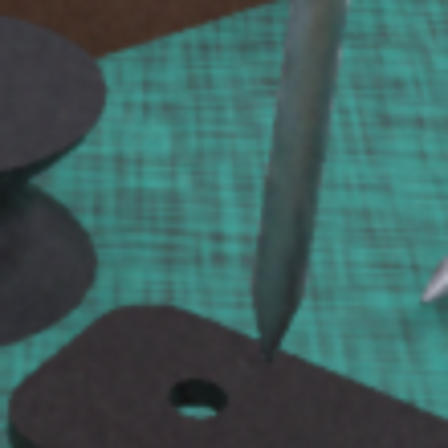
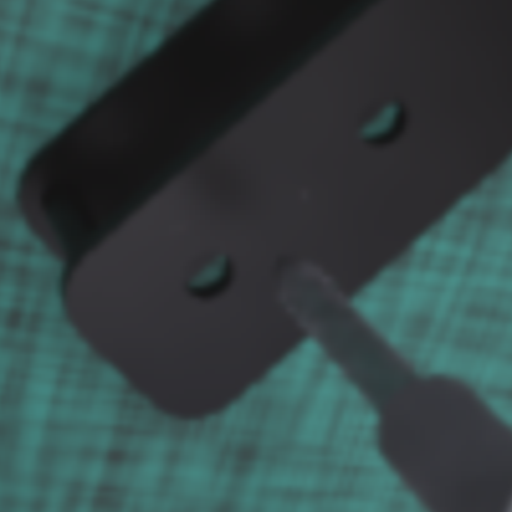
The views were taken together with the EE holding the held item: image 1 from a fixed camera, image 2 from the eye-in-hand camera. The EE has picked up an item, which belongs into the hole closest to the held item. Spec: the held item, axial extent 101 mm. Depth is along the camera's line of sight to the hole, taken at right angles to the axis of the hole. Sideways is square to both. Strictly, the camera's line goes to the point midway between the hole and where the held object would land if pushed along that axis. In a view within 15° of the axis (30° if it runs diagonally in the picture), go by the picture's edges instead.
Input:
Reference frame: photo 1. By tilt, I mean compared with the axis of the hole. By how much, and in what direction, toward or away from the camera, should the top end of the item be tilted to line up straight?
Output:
3° toward the camera
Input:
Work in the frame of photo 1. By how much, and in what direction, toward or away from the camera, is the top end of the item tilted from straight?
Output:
3° away from the camera
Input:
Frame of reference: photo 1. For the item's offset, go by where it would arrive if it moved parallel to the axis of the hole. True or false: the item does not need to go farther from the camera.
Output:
False
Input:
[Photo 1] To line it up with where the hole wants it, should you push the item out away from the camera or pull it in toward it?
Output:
Push out
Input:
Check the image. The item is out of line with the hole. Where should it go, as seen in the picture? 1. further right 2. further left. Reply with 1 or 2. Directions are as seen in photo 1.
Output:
2
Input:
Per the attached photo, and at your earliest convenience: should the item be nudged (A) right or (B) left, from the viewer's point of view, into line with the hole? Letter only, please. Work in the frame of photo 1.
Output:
B
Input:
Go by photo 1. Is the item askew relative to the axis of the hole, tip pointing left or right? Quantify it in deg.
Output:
left, 4°
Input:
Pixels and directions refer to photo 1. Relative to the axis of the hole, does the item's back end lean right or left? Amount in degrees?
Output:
right, 4°
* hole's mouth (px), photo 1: [198, 397]
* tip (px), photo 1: [266, 362]
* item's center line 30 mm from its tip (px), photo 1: [310, 62]
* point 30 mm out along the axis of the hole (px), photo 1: [213, 115]
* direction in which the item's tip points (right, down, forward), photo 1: [-0.09, 0.95, 0.29]
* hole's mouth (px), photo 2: [208, 275]
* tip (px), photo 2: [276, 259]
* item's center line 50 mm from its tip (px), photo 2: [482, 483]
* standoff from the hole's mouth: 6.9 mm
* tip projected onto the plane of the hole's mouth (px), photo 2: [255, 232]
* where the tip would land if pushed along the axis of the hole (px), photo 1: [262, 425]
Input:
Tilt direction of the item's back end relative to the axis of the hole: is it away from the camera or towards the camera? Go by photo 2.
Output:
towards
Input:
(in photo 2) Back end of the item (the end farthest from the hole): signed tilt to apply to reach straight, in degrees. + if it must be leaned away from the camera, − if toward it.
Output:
5°
